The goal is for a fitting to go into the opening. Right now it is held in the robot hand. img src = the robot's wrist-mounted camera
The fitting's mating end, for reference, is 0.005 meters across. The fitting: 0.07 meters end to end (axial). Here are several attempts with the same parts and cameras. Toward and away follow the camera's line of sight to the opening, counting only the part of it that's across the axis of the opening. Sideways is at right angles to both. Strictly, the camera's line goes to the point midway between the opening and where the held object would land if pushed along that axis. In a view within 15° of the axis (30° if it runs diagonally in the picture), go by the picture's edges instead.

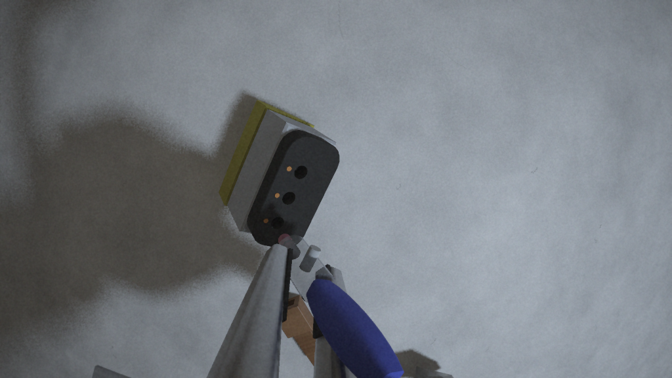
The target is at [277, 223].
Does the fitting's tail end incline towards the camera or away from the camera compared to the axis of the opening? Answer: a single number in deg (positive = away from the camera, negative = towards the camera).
-1.1

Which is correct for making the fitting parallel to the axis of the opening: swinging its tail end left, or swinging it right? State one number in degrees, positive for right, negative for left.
0.0

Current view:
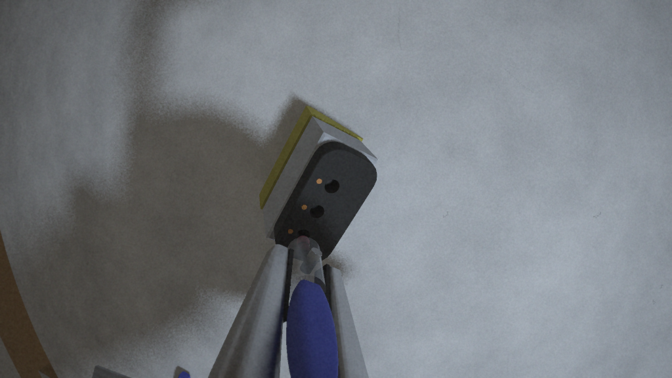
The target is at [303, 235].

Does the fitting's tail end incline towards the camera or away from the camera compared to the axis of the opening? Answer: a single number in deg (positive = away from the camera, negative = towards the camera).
-5.4

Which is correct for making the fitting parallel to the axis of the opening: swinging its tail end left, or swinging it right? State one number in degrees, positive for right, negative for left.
5.6

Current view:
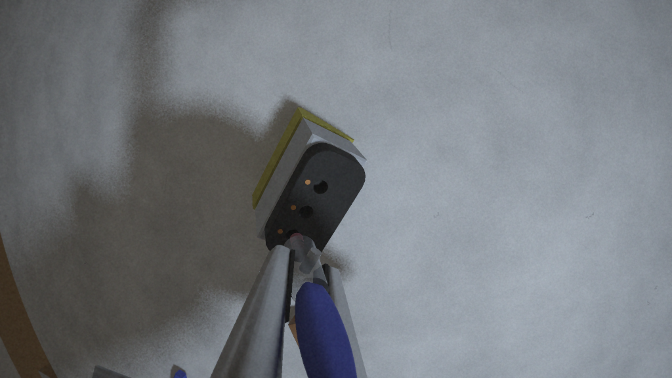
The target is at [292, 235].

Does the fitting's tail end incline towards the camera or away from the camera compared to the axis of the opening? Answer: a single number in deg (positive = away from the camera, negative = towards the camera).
0.0

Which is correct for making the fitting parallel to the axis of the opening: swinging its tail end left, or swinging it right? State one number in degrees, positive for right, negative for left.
0.0

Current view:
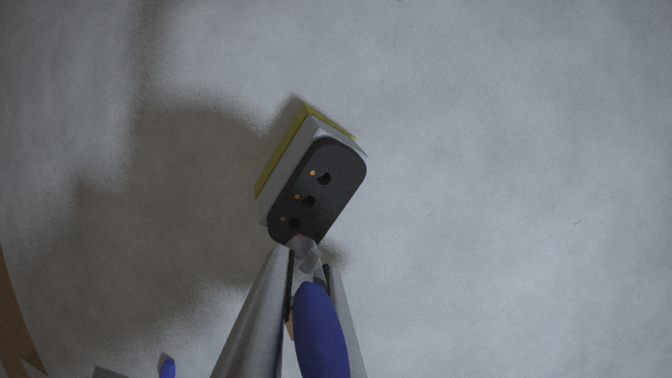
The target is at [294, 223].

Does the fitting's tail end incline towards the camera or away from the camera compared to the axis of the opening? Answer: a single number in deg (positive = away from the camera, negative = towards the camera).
-2.1

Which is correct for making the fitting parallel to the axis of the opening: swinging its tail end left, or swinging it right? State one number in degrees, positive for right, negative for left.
2.0

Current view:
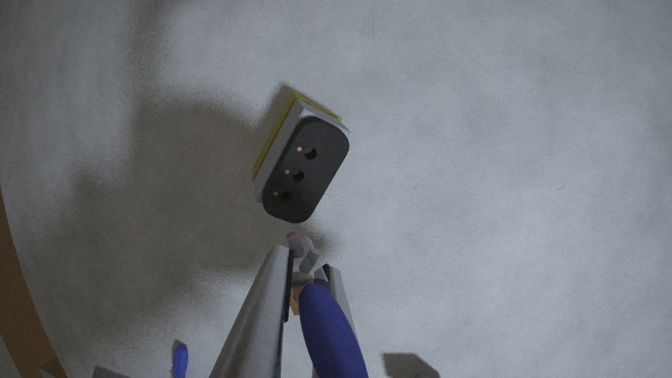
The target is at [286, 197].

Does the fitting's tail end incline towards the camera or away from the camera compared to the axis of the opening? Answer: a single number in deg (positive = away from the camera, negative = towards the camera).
3.1

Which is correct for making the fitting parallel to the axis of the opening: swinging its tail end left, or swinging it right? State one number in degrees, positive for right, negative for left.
-3.8

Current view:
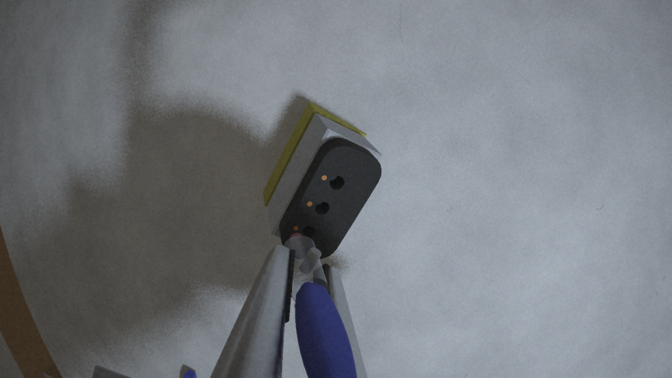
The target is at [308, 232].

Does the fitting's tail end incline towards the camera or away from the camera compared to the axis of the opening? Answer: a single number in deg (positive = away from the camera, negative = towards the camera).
-0.6

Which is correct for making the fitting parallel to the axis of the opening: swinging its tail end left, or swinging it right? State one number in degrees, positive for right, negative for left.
0.2

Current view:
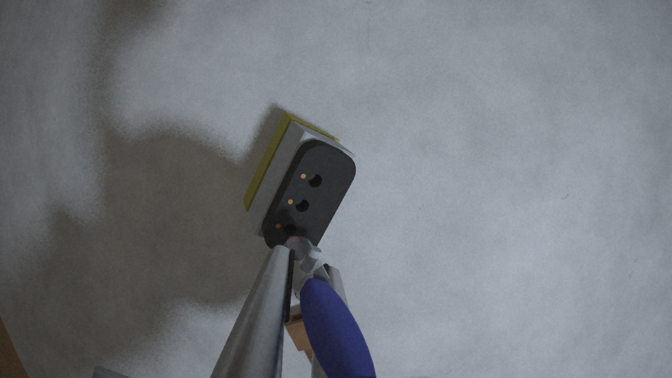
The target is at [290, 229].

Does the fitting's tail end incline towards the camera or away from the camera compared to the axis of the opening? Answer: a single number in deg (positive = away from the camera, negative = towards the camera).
-1.2

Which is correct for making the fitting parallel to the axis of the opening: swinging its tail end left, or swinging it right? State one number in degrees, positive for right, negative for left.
0.5

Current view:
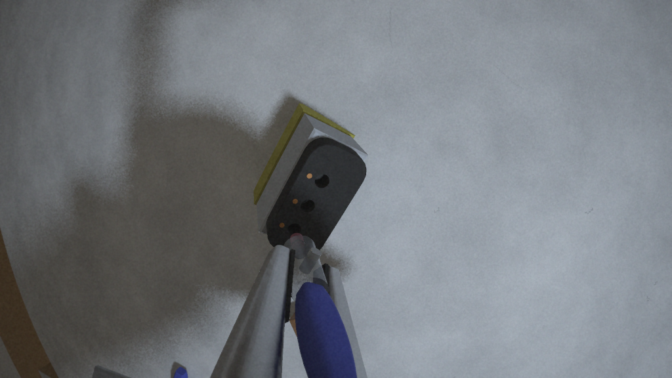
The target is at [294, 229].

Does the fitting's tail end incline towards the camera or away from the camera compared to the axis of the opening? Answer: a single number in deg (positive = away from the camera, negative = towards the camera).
0.0

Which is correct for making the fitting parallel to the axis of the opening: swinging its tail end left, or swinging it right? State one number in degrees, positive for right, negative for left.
0.0
